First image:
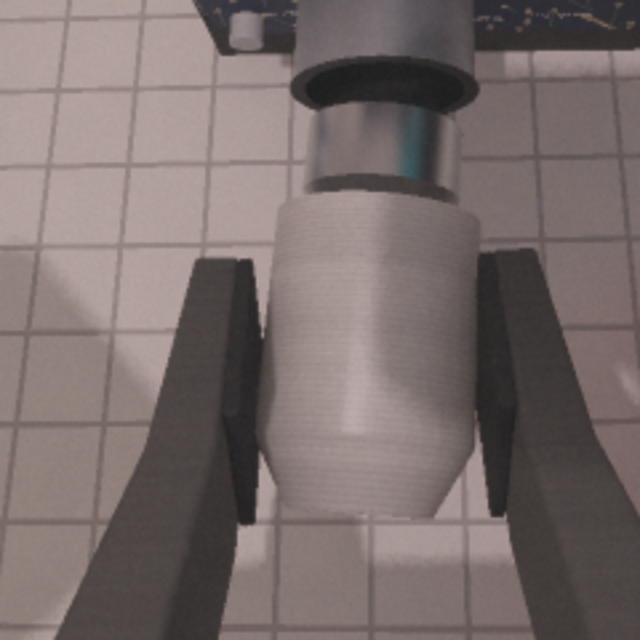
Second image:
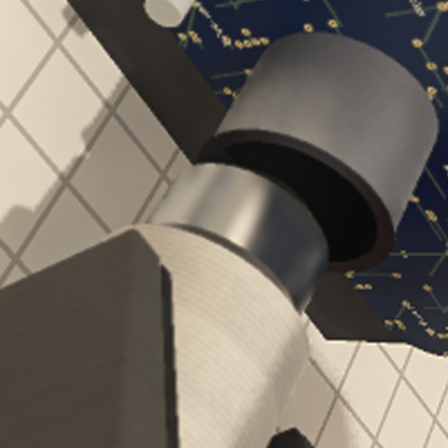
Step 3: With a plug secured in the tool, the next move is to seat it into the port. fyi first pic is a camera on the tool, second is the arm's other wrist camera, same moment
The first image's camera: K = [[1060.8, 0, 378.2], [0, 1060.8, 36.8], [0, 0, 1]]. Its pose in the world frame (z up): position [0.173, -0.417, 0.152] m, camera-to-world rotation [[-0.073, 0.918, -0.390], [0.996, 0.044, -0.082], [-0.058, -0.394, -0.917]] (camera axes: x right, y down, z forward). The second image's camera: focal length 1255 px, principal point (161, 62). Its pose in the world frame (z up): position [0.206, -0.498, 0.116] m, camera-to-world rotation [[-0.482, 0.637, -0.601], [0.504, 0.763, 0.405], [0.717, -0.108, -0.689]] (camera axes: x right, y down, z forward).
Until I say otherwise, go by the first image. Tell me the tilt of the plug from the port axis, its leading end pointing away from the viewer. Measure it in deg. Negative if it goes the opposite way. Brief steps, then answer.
If it were straight, the plug would be seen about 71° from end-on
It's seen about 69° from end-on
Its tail end leans 71 - 69 = 2° toward the viewer, so its leading end points away from the viewer
Answer: 2
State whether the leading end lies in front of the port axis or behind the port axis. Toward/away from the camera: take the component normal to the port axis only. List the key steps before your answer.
The first image: leading end at (386, 108), port at (384, 91)
The second image: leading end at (258, 208), port at (292, 203)
Let g be the gap along the axis, d the offset away from the first image's camera, and s the offset to the right in the first image
s ≈ 0.3 mm
In the first image it looks 2.1 mm out along the axis: 0.94 g + 0.35 d = 2.1
In the second image it looks -3.0 mm across the axis (right is positive): -0.72 d + 0.7 s = -3.0
Solving: g = 0.6 mm, d = 4.5 mm
Answer: Behind
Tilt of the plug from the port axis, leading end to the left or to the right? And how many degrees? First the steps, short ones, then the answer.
Leading end at (386, 108)
30 mm back along its center line: (369, 362)
If it were straight, that would be at (385, 363)
The difference has a component of 15.9 px to the left
At about 9.04 px/mm, that's 15.9 / 9.04 = 1.8 mm
Its tail end leans asin(1.8 / 30) = 3° that way, so its leading end points to the right
Answer: Right, 3 degrees
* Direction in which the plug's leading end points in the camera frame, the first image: [0.07, -0.91, 0.41]
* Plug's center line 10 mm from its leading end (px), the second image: (217, 278)
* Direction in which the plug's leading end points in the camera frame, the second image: [0.46, -0.64, 0.62]
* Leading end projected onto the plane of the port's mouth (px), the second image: (260, 205)
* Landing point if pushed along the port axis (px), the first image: (386, 103)
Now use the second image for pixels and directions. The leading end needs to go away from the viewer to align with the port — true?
No
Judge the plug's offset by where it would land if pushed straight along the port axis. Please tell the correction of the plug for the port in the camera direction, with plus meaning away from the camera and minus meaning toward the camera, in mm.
-3.4 mm
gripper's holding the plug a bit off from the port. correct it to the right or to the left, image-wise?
to the right
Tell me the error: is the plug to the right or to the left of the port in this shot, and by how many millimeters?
To the left, 3.0 millimeters
